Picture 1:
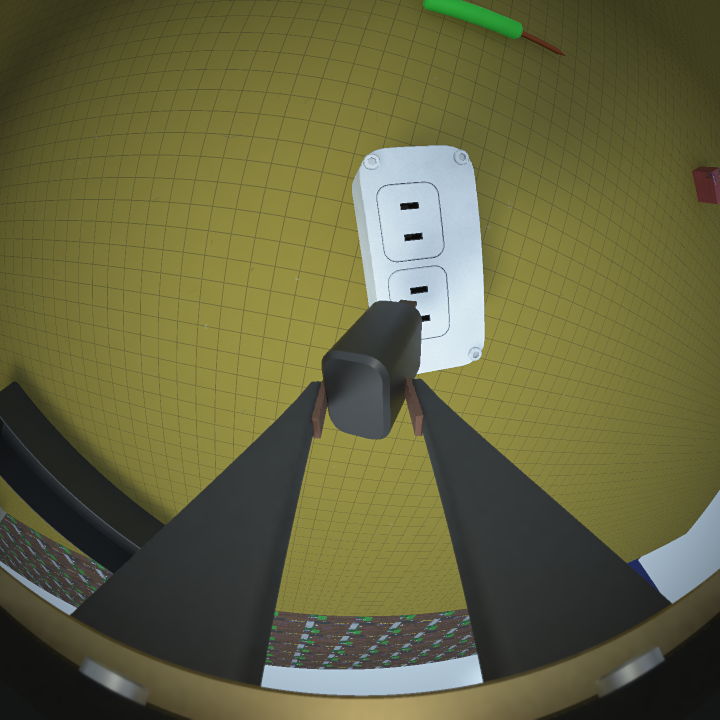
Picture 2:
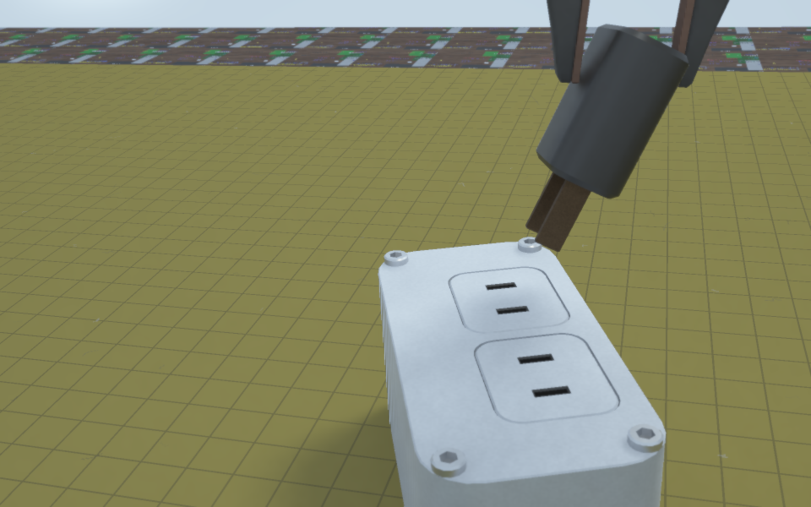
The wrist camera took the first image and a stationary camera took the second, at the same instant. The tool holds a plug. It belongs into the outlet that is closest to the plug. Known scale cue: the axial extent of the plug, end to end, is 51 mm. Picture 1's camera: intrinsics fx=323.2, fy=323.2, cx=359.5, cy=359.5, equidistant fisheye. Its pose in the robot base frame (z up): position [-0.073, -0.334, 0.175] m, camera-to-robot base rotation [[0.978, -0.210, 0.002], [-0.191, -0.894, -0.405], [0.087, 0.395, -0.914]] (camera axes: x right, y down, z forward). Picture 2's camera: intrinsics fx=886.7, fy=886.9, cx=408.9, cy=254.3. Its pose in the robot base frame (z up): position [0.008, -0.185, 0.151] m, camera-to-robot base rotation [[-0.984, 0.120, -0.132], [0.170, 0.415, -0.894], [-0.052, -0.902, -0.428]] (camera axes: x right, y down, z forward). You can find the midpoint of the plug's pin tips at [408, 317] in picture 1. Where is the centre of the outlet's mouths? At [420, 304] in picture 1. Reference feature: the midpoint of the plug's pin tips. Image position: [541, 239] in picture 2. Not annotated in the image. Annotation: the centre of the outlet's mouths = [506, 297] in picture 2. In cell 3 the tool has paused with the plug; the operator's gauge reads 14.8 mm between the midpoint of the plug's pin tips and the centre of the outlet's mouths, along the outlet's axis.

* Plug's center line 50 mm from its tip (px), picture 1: [356, 399]
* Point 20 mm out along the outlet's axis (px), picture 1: [434, 317]
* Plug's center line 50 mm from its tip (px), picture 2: [641, 44]
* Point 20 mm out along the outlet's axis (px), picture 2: [506, 223]
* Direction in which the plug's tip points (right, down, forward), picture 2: [-0.42, 0.88, 0.24]
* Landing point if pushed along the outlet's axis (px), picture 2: [540, 293]
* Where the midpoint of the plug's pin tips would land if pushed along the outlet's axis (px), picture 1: [400, 307]
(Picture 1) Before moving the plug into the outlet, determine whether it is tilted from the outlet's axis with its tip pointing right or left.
Right
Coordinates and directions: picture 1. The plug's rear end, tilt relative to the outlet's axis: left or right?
Left
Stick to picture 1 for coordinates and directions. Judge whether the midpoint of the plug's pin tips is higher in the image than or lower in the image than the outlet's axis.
Lower
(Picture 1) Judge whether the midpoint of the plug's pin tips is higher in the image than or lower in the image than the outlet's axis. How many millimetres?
Lower, 1.4 mm
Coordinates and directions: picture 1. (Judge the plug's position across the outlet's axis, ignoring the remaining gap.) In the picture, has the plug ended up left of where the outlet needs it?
Yes
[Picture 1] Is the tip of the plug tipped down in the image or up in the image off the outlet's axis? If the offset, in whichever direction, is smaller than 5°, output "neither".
Up
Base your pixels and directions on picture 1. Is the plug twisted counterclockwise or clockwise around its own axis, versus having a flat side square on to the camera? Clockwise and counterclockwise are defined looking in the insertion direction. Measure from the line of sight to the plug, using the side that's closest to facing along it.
Counterclockwise
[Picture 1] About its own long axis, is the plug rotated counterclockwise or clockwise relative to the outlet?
Clockwise
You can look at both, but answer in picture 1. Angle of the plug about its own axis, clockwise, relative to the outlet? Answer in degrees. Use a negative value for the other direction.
6.1
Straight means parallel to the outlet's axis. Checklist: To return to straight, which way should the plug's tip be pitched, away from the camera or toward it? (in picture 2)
The tip should be pitched 13.6° away from the camera.
